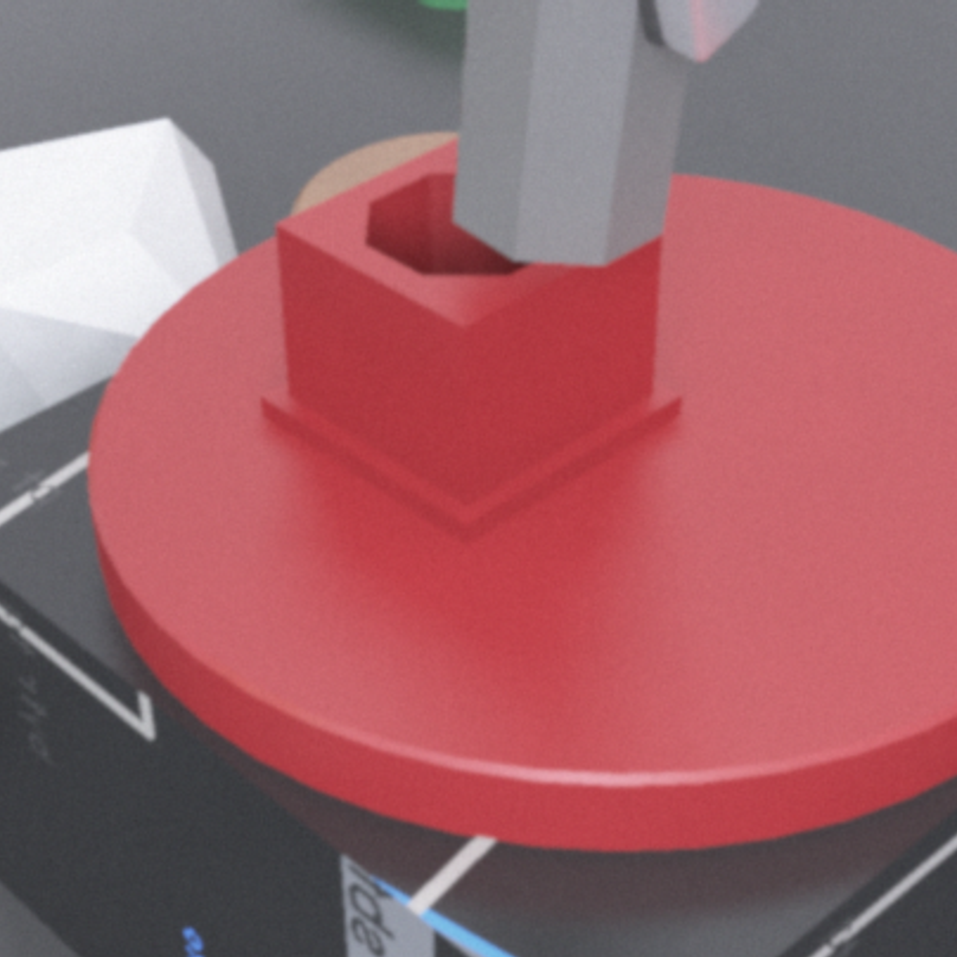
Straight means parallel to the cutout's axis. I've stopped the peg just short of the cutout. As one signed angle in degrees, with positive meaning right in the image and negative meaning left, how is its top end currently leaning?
4°

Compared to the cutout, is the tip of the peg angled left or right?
Left.

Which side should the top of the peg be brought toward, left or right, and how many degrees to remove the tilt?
Left, 4°

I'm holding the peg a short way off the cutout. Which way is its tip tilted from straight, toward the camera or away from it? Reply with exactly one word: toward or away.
away

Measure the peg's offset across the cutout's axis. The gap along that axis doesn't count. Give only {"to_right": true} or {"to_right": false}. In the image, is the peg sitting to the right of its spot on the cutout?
{"to_right": true}

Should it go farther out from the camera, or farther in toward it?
Farther out from the camera, 5.4 mm.

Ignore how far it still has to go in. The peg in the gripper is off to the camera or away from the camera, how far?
To the camera, 5.4 mm.

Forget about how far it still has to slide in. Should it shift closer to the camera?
No
